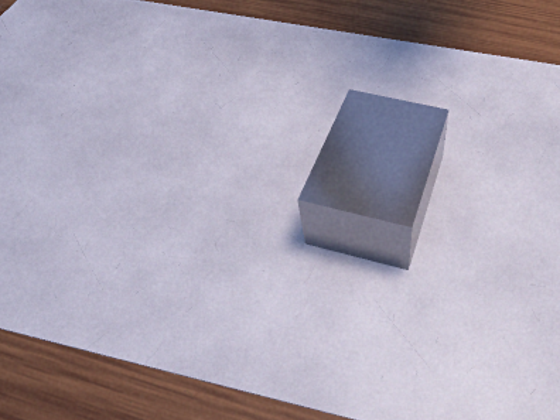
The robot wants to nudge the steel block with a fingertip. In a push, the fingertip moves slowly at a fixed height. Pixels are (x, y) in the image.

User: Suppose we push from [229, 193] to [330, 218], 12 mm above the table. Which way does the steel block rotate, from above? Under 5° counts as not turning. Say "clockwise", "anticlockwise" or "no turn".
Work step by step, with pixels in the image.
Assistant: In the image, it goes mostly right.
The center of mass is at [377, 176]. Projected to the push's height, it's at [377, 185].
The push's line passes below the center of mass.
Pushing right, below the center of mass, turns it counterclockwise.
Answer: anticlockwise
